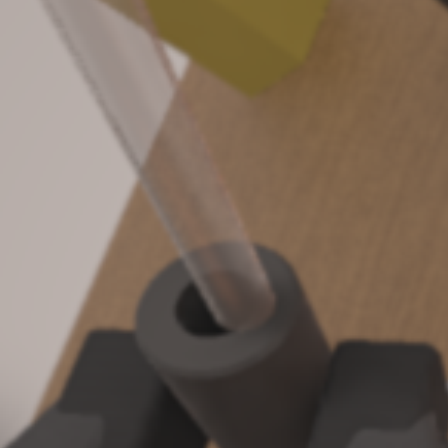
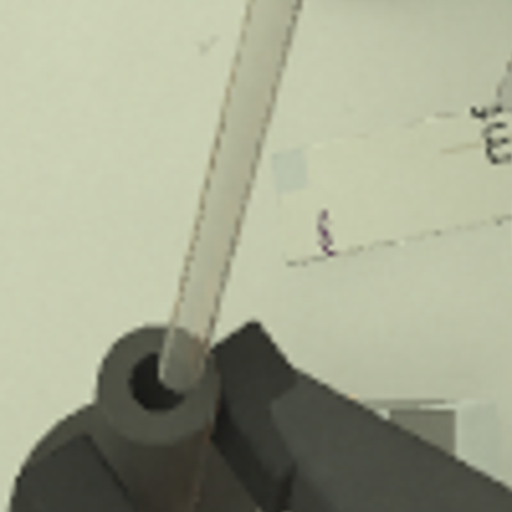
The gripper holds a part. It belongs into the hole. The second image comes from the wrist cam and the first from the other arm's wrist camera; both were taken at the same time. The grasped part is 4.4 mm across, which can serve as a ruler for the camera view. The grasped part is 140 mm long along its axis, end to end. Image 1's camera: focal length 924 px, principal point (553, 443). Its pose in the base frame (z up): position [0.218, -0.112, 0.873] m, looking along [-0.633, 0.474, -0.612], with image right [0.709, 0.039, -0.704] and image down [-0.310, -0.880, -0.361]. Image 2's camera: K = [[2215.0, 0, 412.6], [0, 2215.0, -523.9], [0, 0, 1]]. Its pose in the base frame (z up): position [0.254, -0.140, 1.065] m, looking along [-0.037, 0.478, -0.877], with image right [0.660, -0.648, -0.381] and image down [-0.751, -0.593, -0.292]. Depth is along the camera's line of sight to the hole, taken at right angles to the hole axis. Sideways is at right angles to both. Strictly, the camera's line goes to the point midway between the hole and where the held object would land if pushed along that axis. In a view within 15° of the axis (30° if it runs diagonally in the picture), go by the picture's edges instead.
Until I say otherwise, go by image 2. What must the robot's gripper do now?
Move the part 1.8 mm left and 1.4 mm to the near side. Then slide it straight in.
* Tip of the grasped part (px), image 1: (244, 305)
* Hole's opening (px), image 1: (216, 303)
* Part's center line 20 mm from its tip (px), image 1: (132, 79)
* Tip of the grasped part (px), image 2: (180, 370)
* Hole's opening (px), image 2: (159, 382)
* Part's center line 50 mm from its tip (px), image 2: (250, 97)
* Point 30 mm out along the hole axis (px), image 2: (185, 236)
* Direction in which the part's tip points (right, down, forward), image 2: [-0.19, 0.73, 0.65]
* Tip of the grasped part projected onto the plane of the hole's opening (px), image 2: (180, 371)
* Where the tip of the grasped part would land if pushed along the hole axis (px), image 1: (245, 307)
